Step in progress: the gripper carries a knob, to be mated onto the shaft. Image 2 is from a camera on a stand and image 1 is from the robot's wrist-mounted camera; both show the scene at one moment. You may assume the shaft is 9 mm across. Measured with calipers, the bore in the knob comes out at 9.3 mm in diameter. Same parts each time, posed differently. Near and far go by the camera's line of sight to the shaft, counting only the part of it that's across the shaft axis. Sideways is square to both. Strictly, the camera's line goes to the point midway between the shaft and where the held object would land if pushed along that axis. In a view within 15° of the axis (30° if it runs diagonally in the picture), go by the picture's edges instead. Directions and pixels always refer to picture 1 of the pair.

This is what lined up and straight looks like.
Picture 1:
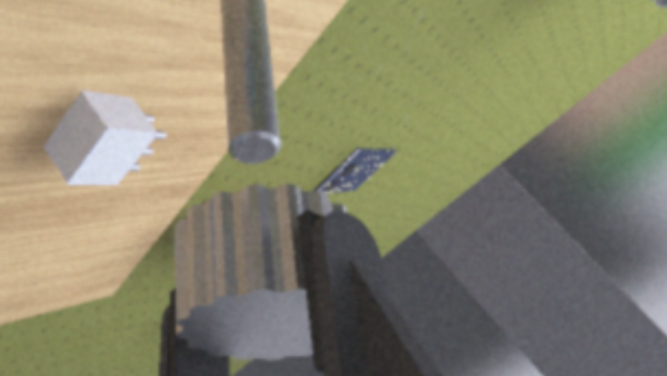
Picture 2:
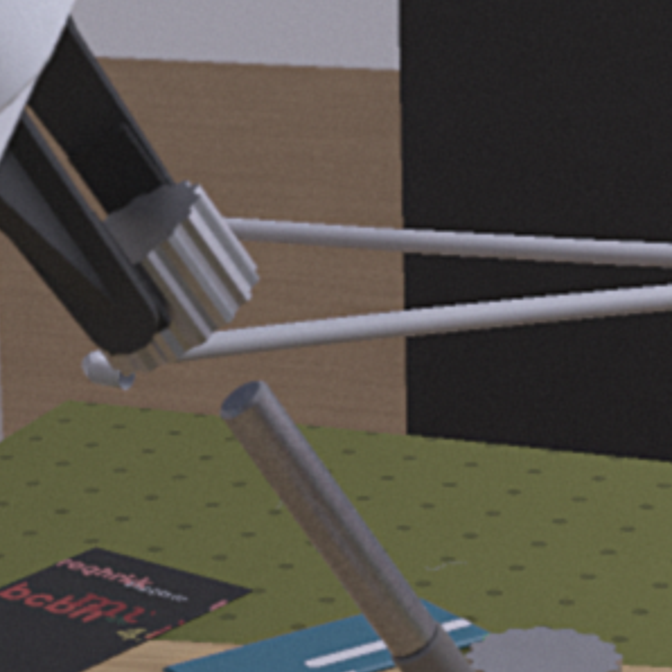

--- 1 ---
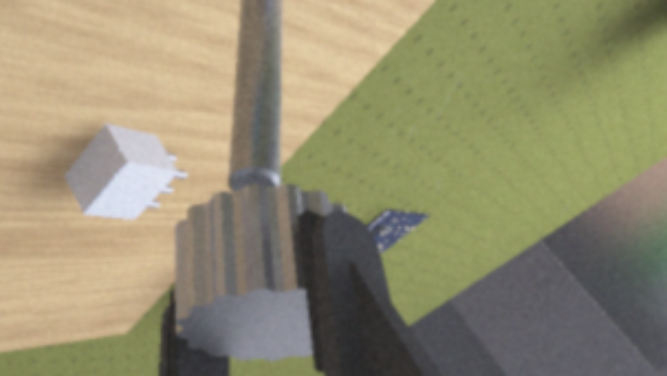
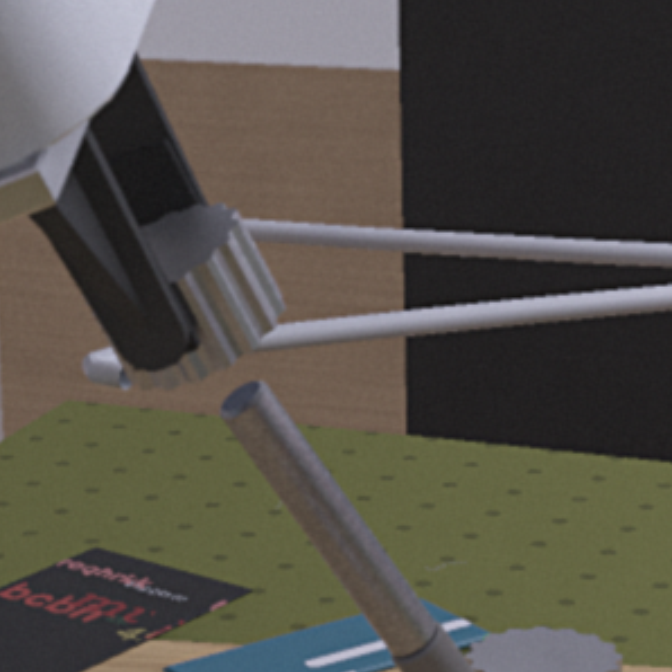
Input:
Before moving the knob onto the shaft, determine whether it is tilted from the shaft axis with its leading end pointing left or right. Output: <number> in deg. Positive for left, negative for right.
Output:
5
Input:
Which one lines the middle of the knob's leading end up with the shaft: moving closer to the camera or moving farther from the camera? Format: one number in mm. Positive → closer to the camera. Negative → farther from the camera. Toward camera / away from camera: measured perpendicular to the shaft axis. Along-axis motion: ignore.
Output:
-1.6
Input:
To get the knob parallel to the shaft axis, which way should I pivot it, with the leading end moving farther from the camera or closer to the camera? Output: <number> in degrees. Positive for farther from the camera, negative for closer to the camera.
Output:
5
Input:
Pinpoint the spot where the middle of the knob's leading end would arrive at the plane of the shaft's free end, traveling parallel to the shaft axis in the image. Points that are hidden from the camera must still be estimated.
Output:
[262, 181]

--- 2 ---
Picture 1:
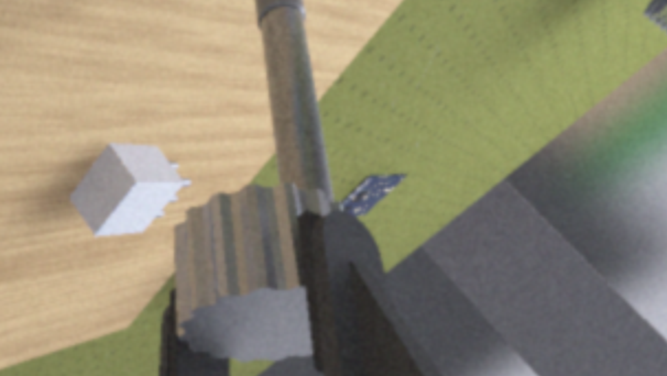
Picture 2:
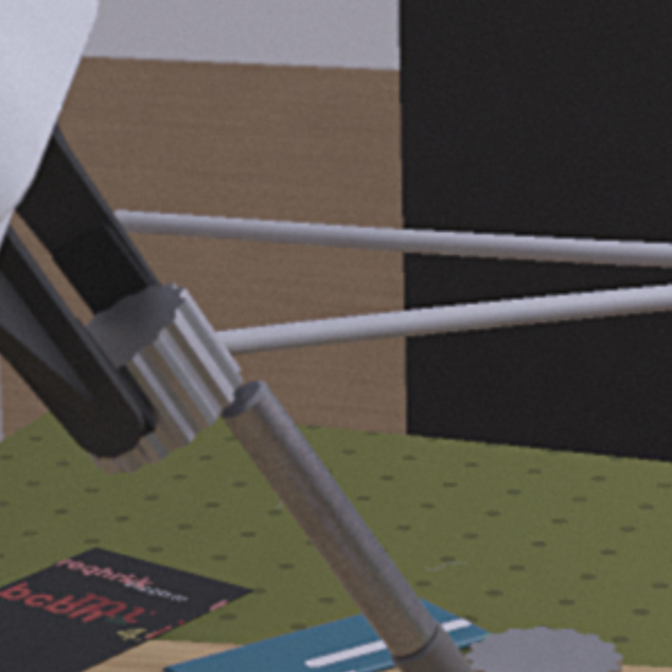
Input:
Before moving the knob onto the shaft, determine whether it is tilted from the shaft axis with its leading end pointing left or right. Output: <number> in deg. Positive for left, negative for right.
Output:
1
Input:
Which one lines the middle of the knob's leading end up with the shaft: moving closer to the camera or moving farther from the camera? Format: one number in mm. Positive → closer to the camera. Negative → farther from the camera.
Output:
-8.6
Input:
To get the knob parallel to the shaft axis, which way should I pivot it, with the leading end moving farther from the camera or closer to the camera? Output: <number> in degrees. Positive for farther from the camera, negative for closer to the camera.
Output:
0
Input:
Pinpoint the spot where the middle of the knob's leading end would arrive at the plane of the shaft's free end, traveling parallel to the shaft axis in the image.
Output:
[257, 220]

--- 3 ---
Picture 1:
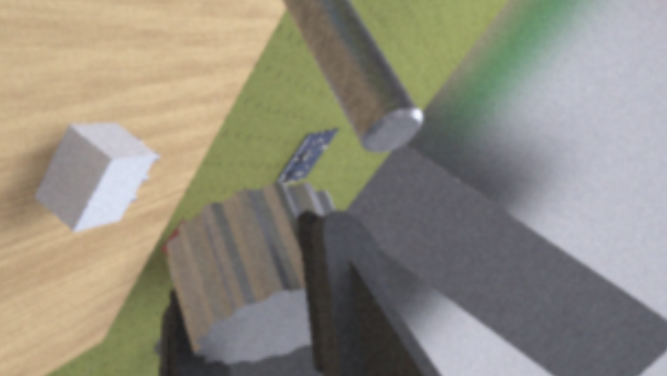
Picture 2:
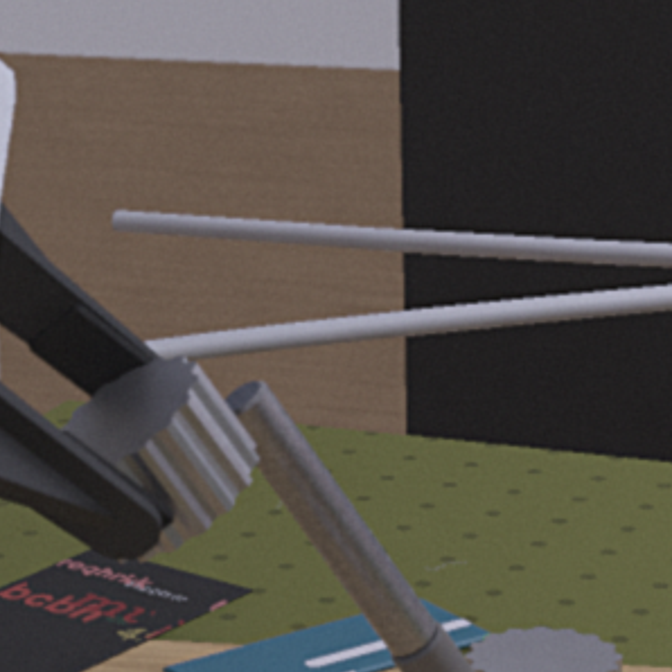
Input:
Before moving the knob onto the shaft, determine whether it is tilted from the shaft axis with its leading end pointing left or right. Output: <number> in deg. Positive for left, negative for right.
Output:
-1
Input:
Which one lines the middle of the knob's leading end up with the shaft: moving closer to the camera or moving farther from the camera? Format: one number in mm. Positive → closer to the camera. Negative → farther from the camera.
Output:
7.1
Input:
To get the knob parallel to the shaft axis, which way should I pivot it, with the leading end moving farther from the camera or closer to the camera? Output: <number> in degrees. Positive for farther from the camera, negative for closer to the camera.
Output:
1
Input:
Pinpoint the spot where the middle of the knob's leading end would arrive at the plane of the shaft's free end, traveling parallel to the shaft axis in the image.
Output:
[247, 230]

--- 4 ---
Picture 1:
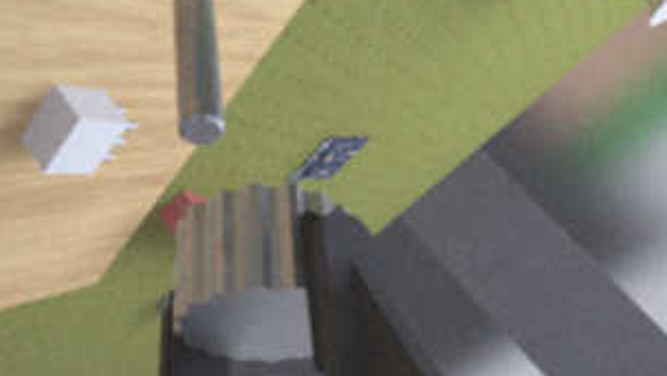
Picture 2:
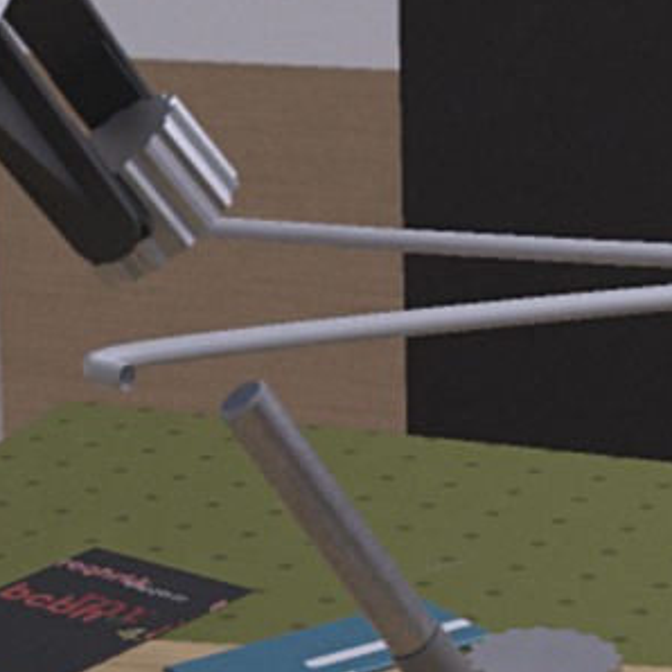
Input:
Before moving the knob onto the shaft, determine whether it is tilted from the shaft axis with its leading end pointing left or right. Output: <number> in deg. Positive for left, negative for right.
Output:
-3
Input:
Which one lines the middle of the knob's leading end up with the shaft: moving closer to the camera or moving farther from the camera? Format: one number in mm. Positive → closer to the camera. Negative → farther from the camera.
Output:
-6.8
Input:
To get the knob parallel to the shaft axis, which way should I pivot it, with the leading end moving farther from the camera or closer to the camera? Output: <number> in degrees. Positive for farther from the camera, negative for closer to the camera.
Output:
-2
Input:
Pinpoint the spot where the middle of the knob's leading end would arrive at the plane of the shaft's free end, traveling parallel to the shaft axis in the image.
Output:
[248, 104]

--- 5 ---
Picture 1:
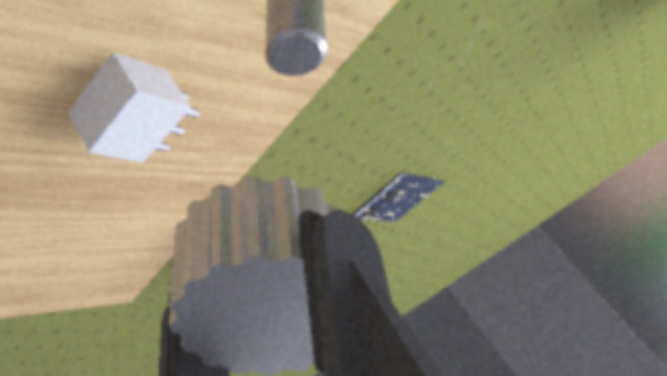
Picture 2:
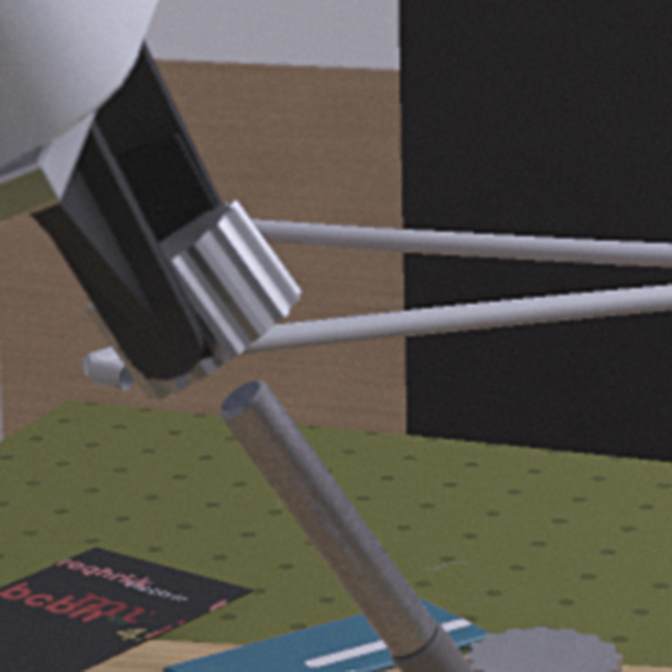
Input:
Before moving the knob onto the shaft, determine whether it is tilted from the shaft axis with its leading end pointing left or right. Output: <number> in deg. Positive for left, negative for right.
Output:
4
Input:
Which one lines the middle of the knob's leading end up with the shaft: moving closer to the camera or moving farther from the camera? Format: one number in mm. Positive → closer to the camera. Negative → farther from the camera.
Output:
22.8
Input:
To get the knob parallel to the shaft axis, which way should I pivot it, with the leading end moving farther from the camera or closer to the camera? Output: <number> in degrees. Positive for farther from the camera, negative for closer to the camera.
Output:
-11
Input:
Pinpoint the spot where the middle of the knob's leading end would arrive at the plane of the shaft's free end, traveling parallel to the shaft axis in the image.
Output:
[260, 159]
